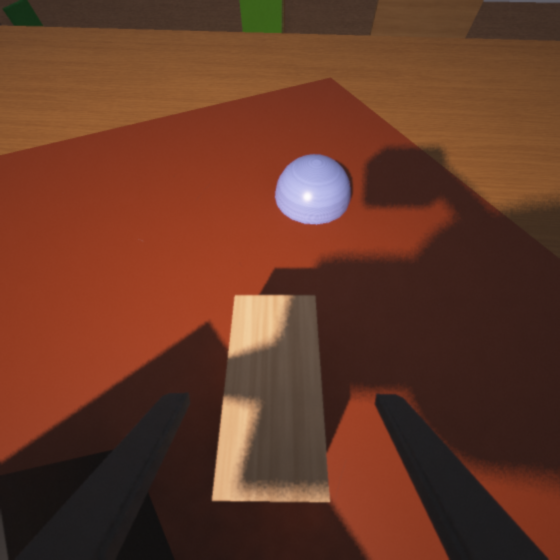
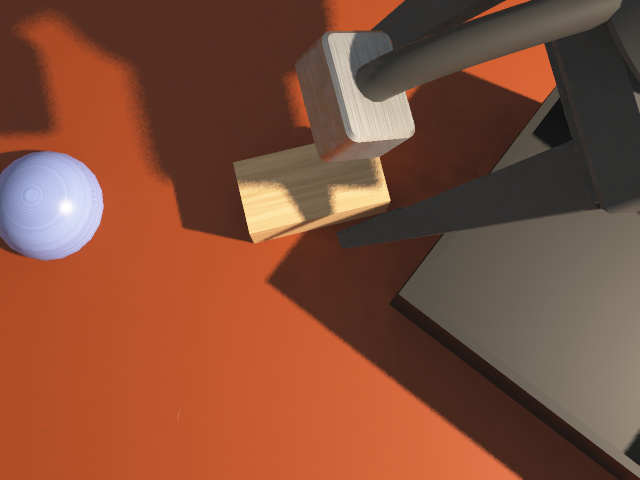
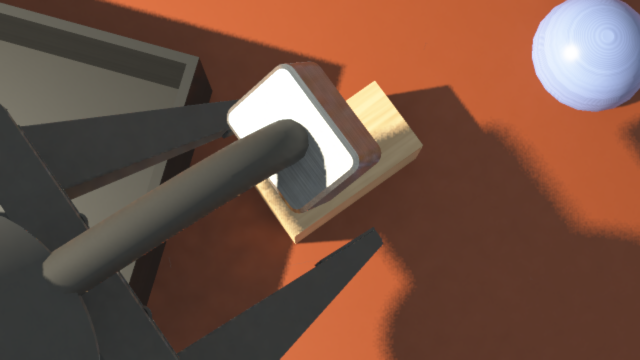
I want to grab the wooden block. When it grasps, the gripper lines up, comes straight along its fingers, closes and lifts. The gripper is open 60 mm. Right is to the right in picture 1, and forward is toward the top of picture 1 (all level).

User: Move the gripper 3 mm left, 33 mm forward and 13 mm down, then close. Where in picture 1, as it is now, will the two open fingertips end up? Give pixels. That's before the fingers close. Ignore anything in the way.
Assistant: (206, 314) and (342, 315)

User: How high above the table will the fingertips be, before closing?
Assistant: 23 mm

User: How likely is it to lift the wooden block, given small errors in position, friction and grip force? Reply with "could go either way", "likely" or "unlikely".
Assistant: likely

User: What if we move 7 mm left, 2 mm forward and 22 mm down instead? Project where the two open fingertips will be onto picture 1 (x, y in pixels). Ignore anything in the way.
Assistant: (193, 393) and (338, 394)

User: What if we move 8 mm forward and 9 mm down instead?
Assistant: (202, 374) and (361, 375)

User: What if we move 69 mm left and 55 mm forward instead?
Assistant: (55, 259) and (191, 259)
